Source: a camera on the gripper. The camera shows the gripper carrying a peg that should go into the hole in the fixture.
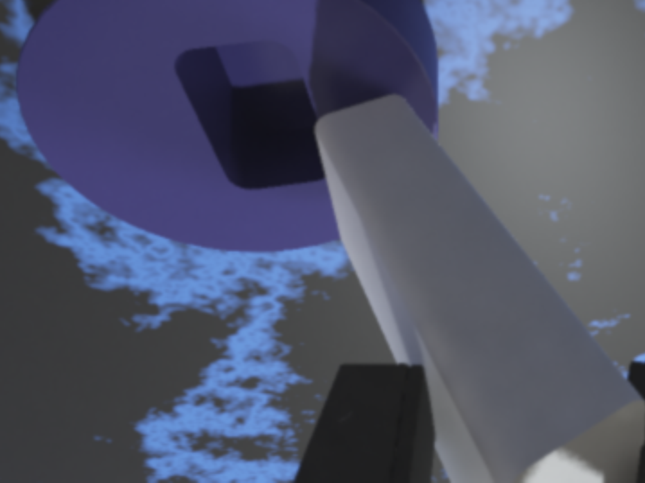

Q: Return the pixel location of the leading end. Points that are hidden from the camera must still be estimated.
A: x=372, y=172
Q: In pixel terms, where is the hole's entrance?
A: x=259, y=121
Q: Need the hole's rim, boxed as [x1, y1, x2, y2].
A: [175, 41, 332, 188]
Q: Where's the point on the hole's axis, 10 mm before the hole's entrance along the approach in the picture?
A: x=246, y=160
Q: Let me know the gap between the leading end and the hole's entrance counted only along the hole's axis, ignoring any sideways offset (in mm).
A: 5 mm
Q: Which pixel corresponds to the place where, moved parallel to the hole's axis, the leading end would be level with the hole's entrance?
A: x=374, y=153
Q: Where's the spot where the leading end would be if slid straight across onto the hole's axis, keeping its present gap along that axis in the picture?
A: x=253, y=139
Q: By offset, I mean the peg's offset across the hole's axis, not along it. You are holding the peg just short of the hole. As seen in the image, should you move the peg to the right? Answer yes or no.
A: No
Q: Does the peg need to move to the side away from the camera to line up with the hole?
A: No
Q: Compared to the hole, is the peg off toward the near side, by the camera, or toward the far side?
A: Toward the far side, 4 mm.
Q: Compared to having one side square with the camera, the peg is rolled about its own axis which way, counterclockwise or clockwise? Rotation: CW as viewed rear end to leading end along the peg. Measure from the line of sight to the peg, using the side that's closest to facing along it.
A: clockwise
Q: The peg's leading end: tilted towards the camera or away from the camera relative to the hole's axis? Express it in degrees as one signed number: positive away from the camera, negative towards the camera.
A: 15
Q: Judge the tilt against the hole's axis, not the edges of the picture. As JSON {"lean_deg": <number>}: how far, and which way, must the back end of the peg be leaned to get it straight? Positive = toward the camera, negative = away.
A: {"lean_deg": -15}
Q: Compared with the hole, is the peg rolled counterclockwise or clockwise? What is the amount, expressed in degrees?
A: clockwise, 4°
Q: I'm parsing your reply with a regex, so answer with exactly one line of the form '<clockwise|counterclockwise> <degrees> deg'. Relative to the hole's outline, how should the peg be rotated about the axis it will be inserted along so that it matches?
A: counterclockwise 4 deg
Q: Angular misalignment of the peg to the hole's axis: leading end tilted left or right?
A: left
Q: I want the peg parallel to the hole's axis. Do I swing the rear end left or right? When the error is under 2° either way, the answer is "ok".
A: left
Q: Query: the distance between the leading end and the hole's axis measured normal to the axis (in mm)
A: 21 mm
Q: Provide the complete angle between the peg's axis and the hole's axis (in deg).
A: 24°
